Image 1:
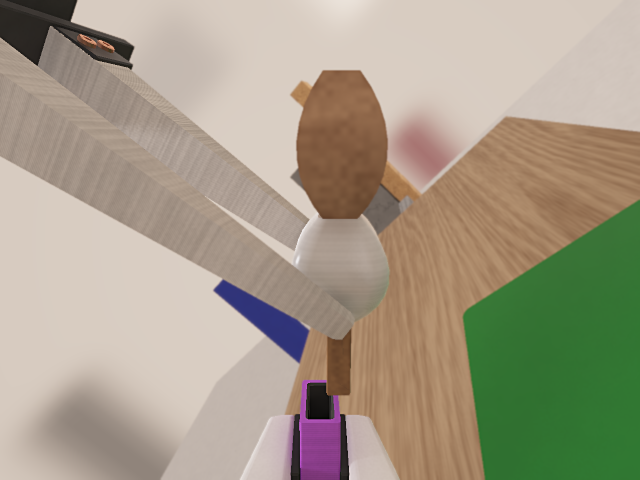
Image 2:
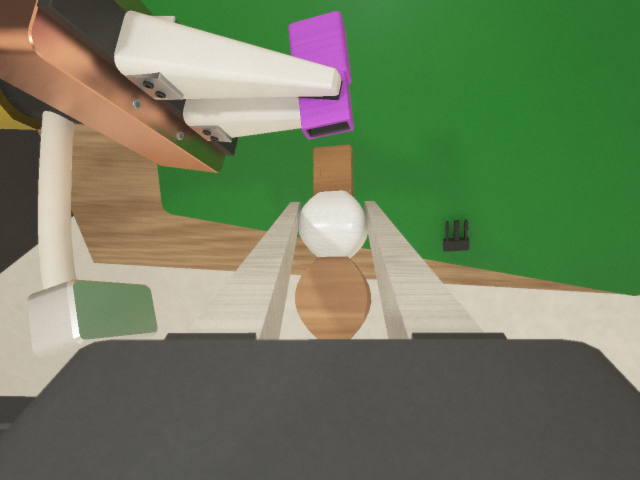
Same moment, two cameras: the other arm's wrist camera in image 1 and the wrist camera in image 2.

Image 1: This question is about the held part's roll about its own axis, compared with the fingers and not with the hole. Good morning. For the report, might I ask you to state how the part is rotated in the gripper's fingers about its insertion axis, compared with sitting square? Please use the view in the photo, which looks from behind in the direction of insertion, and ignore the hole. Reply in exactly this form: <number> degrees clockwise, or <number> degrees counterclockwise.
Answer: 10 degrees counterclockwise
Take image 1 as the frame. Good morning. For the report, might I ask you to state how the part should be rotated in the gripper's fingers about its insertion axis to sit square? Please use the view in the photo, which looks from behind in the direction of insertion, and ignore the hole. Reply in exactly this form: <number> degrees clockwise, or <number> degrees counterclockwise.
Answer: 10 degrees clockwise
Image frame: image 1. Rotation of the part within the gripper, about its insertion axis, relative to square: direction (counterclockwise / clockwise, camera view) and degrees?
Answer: counterclockwise, 10°
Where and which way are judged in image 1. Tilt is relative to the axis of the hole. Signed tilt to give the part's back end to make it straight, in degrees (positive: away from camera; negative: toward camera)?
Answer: +6°
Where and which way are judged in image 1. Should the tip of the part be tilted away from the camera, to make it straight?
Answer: No
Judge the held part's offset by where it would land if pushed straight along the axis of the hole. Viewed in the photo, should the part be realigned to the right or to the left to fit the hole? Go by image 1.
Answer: Left
